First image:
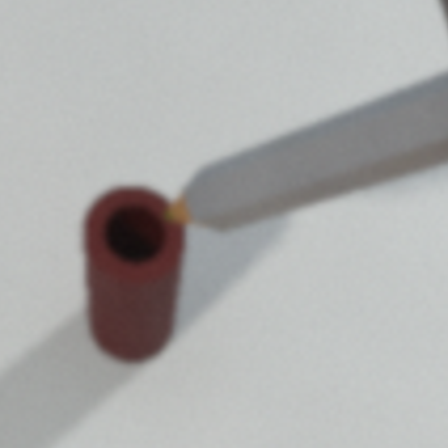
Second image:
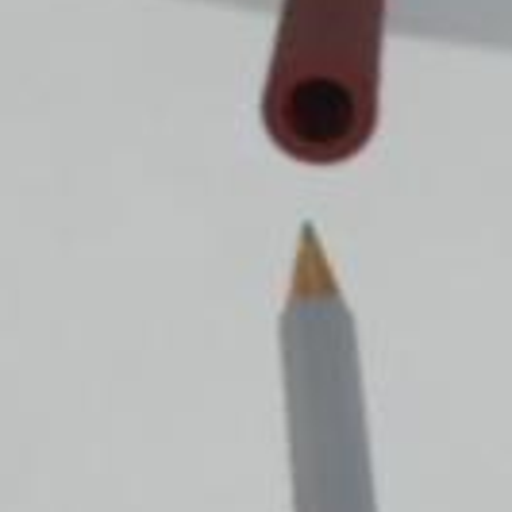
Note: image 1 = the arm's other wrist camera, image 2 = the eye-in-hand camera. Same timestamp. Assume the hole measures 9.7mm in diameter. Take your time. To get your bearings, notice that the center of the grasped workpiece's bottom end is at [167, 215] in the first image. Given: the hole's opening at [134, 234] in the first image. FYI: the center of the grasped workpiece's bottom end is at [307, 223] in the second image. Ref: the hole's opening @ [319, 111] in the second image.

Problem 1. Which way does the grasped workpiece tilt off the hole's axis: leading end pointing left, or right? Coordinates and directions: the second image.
left
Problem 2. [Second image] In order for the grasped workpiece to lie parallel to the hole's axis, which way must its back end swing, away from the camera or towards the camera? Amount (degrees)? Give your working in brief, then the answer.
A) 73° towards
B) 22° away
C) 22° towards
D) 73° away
If it were straight, the grasped workpiece would be seen about 28° from end-on
It's seen about 50° from end-on
Its back end leans 50 - 28 = 22° away from the camera, so its leading end points towards the camera
So: C
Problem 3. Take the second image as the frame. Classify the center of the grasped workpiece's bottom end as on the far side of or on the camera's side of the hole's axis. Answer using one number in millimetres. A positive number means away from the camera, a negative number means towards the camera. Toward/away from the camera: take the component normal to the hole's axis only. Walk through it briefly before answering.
The second image: leading end at [307, 223], hole at [319, 111]
The first image: leading end at [167, 215], hole at [134, 234]
Let g be the gap along the axis, d the offset away from the second image's camera, and s the offset to the right in the second image
s ≈ 0.4 mm
In the second image it looks 13.8 mm out along the axis: 0.4 g + 0.92 d = 13.8
In the first image it looks 3.1 mm out along the axis: 0.31 g - 0.65 d + 0.7 s = 3.1
Solving: g = 21.2 mm, d = 5.8 mm
So: 5.8
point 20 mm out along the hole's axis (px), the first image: [136, 190]
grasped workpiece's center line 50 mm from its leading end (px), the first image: [345, 153]
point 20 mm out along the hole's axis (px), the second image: [310, 176]
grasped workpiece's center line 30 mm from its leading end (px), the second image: [327, 426]
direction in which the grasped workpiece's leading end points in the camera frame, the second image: [-0.10, -0.86, 0.50]
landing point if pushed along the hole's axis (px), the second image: [316, 150]
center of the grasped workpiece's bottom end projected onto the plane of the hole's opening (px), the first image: [163, 259]
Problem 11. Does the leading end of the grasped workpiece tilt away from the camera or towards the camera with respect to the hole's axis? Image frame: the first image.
away
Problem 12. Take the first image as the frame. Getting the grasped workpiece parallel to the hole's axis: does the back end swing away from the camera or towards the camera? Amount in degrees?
away, 6°
